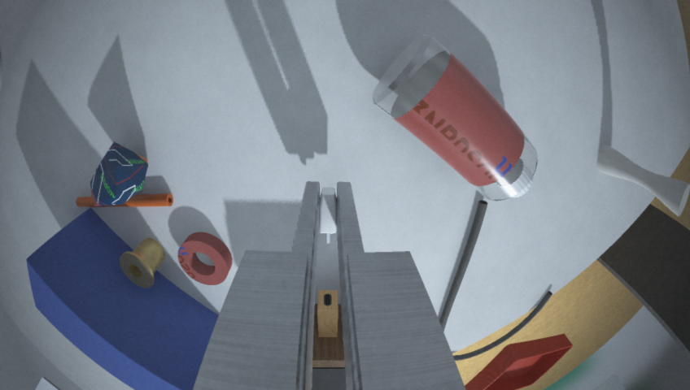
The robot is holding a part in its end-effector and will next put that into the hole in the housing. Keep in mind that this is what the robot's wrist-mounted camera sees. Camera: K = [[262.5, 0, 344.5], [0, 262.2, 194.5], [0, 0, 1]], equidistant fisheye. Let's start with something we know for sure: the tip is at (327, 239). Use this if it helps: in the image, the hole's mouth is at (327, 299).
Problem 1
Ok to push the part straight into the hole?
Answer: Yes. It's lined up and straight, so slide it straight in.
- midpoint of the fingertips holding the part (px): (328, 199)
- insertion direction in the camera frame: [-0.04, 0.92, 0.40]
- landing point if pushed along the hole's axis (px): (327, 299)
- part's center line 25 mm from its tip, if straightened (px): (328, 193)
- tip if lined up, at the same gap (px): (327, 239)
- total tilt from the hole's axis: 1°
